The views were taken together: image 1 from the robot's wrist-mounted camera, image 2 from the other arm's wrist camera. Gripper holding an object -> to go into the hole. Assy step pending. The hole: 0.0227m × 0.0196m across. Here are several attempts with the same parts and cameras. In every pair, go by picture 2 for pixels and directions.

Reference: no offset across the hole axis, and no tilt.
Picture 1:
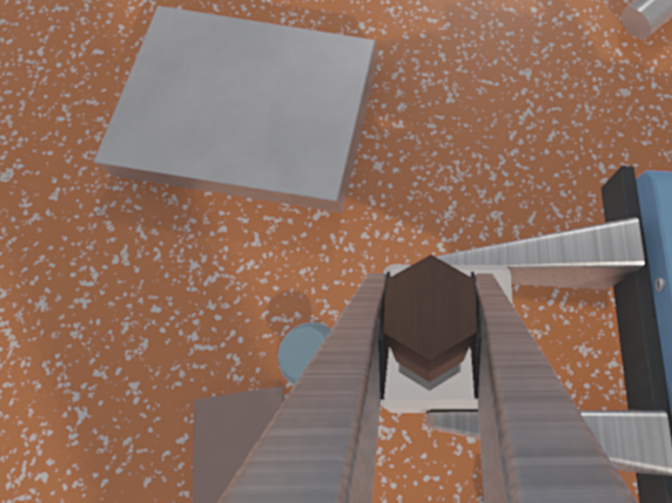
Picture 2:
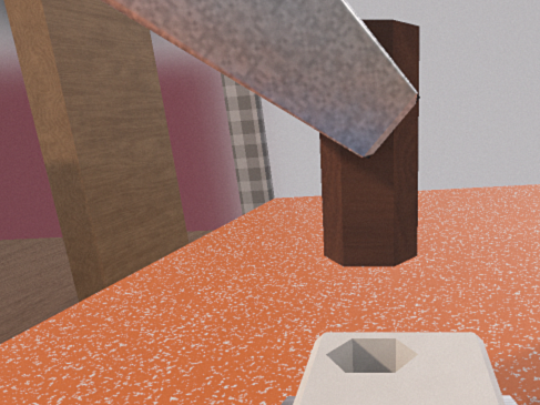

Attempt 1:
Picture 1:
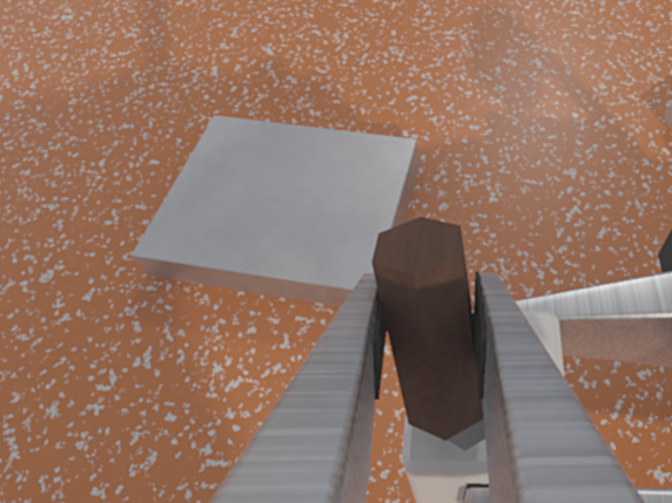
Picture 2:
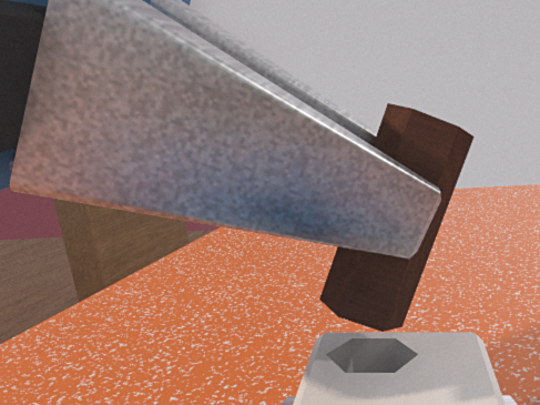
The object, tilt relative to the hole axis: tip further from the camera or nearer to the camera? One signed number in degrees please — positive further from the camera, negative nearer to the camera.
-4.6
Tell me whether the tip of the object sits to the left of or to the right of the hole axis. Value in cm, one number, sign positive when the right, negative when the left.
-0.3
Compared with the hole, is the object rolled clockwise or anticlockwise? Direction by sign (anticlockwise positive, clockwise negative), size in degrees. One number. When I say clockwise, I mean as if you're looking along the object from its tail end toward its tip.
2.1
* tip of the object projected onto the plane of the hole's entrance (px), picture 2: [361, 346]

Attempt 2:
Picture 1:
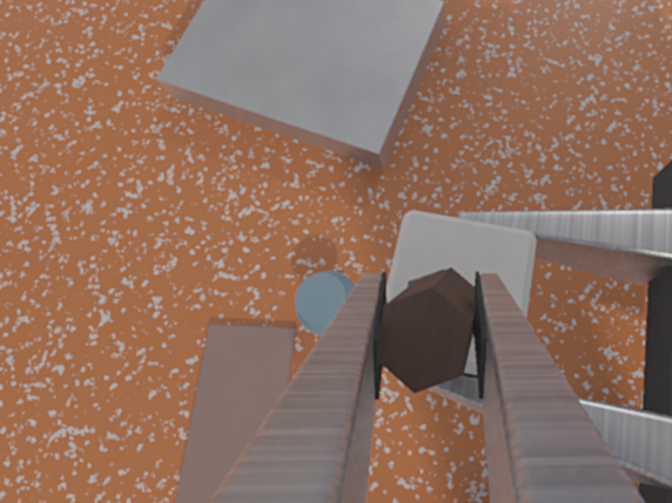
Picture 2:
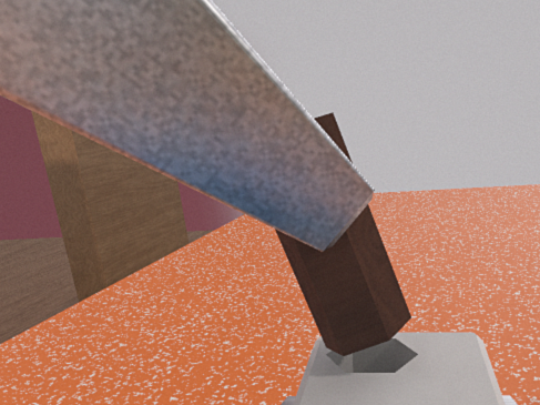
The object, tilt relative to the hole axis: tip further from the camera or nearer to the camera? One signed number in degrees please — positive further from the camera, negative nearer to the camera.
-2.4
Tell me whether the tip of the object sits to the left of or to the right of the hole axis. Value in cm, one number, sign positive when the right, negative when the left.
-0.1
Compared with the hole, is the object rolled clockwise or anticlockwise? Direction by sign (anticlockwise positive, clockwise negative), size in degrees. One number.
0.4
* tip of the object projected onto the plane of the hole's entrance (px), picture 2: [369, 359]

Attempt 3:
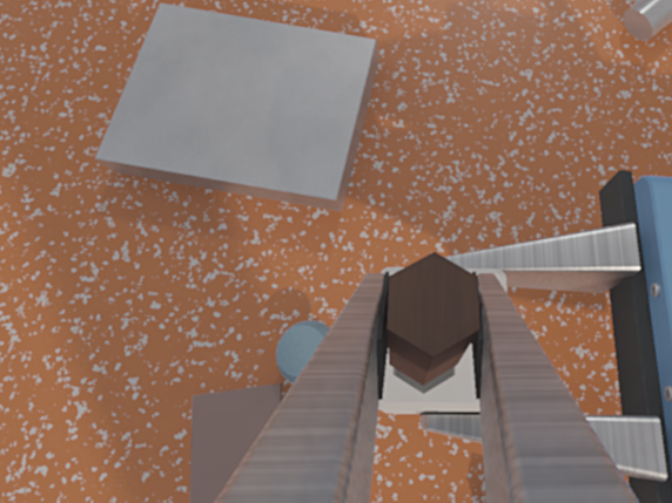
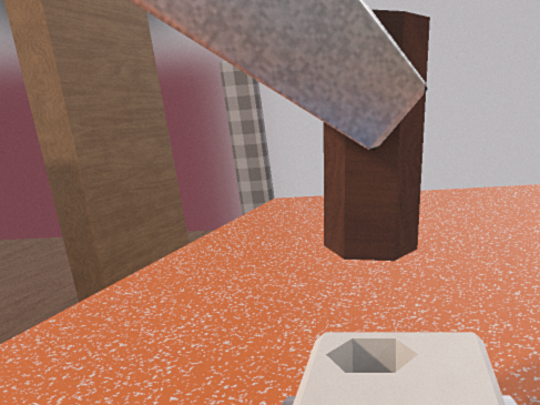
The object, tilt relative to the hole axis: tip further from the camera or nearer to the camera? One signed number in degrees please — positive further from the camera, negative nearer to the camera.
2.9
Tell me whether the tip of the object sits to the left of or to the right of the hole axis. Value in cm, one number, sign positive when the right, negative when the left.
0.0
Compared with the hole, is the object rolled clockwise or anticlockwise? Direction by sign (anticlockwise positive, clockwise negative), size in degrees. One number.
0.7
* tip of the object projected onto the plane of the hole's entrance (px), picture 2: [372, 354]

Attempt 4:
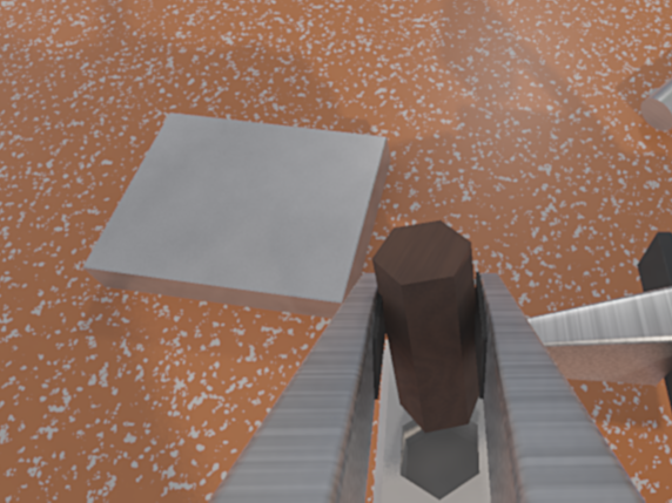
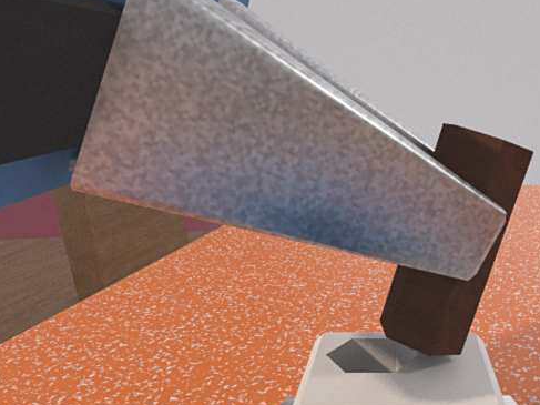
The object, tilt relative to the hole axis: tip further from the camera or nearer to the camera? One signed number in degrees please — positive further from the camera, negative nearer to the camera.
-3.3
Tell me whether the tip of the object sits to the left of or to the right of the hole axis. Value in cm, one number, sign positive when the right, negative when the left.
1.1
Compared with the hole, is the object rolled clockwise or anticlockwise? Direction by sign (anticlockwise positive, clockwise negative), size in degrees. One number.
-20.3
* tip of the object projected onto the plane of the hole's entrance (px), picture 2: [419, 355]

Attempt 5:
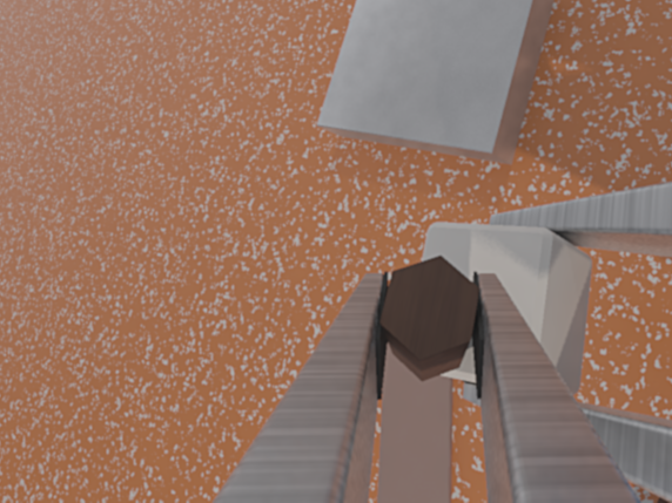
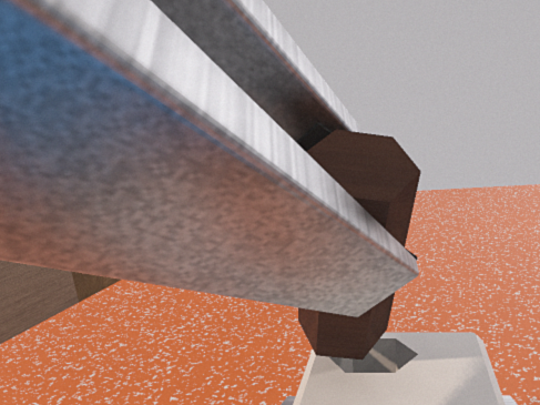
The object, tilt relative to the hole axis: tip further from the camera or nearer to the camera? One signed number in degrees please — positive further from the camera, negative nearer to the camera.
32.3
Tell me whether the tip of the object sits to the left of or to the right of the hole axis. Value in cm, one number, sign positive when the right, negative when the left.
-0.7
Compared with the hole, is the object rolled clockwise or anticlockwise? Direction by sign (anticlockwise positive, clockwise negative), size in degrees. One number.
1.1
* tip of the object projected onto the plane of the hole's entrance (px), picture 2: [343, 351]
